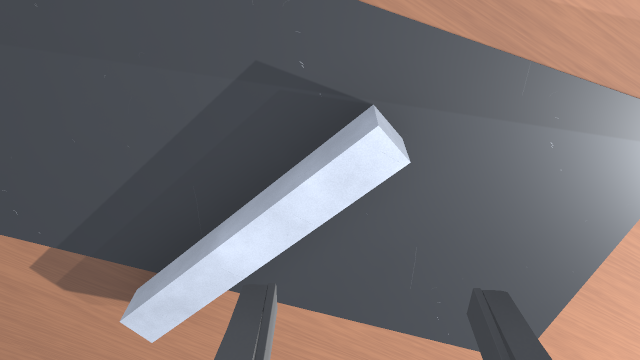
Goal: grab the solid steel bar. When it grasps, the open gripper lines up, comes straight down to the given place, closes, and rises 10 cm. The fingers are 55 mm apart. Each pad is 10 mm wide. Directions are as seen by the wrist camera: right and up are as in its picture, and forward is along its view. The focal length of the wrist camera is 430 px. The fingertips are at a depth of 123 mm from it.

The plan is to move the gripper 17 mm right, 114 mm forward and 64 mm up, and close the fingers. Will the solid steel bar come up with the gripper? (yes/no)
no
